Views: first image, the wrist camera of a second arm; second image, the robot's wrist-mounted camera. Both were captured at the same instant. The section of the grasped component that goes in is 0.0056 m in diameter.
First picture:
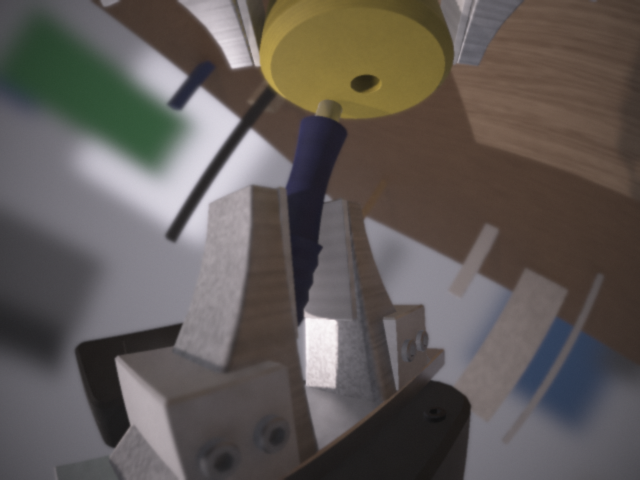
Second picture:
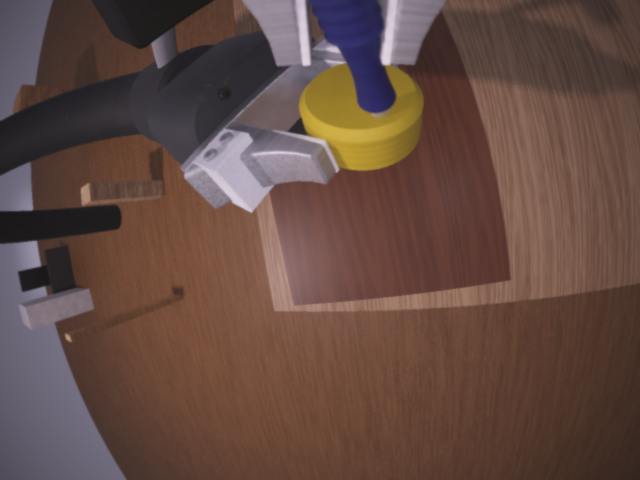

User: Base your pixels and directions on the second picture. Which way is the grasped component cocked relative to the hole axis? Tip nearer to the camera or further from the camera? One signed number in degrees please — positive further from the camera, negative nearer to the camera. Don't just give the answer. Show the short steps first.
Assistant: If it were straight, the grasped component would be seen about 47° from end-on
It's seen about 36° from end-on
Its tail end leans 47 - 36 = 11° nearer to the camera, so its tip points further from the camera
Answer: +11
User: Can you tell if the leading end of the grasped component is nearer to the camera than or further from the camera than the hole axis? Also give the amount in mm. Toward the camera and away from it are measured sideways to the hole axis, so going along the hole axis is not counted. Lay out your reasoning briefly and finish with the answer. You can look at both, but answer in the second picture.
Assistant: The second picture: tip at (380, 110), hole at (372, 90)
The first picture: tip at (330, 106), hole at (366, 84)
Let g be the gap along the axis, d the offset away from the second picture's camera, and s the offset to the right in the second picture
s ≈ 2.1 mm
In the second picture it looks -5.9 mm out along the axis: 0.78 g + 0.63 d - 0.01 s = -5.9
In the first picture it looks -8.4 mm across the axis (right is positive): 0.9 d + 0.43 s = -8.4
Solving: g = 0.8 mm, d = -10.3 mm
Answer: 10.3 mm nearer
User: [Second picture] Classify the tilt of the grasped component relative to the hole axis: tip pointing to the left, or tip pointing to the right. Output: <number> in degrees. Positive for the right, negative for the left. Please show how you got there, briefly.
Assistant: Tip at (380, 110)
30 mm back along its center line: (356, 33)
If it were straight, that would be at (374, 16)
The difference has a component of 19.8 px to the left
At about 4.66 px/mm, that's 19.8 / 4.66 = 4.2 mm
Its tail end leans asin(4.2 / 30) = 8° that way, so its tip points to the right
Answer: +8
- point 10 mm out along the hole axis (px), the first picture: (369, 123)
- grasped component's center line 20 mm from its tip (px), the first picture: (307, 184)
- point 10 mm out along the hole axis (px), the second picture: (370, 65)
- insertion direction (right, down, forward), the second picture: [0.17, 0.40, 0.90]
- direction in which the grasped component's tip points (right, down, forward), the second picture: [0.32, 0.19, 0.93]
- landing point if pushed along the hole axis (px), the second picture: (380, 112)
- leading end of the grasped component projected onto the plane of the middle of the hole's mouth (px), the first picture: (330, 103)
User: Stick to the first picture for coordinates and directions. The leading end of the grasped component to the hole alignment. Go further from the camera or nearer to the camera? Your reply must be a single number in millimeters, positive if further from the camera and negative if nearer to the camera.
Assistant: -6.9
